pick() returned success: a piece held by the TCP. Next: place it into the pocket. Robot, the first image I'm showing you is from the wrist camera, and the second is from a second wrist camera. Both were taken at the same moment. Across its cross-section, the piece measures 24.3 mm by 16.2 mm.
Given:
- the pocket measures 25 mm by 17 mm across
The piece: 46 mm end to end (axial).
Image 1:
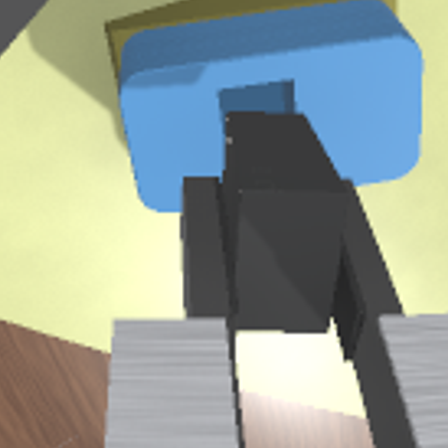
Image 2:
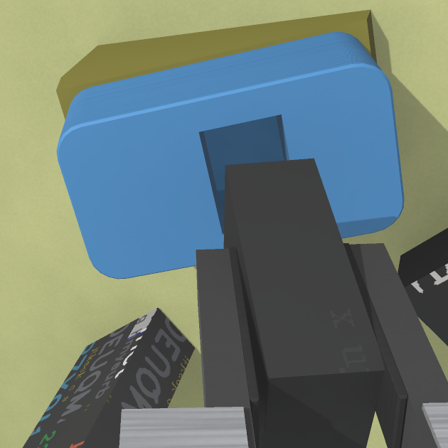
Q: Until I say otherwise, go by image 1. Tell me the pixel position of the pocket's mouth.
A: [260, 132]
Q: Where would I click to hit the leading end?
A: [261, 167]
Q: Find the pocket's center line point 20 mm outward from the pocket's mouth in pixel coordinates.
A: [273, 183]
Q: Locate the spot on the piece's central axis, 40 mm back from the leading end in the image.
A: [283, 249]
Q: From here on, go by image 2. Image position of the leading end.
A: [266, 209]
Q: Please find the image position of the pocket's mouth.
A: [250, 177]
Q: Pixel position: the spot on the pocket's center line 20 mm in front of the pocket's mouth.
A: [261, 224]
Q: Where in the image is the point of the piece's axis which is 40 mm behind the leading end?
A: [310, 387]
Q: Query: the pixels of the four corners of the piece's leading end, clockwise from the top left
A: [224, 164], [313, 157], [303, 249], [223, 255]
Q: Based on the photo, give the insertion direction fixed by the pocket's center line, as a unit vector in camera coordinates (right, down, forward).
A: [0.05, -0.44, 0.90]
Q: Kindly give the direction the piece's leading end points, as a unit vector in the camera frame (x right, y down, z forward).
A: [-0.03, -0.65, 0.76]
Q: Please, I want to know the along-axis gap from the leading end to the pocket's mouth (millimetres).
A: 14 mm
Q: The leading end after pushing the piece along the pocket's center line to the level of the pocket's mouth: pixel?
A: [258, 176]
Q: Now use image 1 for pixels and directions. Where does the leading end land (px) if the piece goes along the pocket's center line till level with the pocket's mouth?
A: [253, 132]
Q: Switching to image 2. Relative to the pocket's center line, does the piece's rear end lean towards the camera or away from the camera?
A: Away
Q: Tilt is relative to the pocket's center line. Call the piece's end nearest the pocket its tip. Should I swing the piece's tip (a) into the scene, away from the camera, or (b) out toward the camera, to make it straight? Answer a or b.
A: a
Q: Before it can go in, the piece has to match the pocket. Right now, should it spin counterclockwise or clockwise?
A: counterclockwise
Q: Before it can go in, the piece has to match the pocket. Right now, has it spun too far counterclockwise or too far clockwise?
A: clockwise
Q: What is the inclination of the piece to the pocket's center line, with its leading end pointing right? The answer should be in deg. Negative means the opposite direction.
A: -1
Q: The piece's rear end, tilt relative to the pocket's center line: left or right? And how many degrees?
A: Right, 1°
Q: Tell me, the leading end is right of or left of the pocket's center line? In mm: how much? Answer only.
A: Right, 2 mm
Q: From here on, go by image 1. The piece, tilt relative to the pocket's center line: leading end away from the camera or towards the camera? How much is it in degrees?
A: Away, 15°
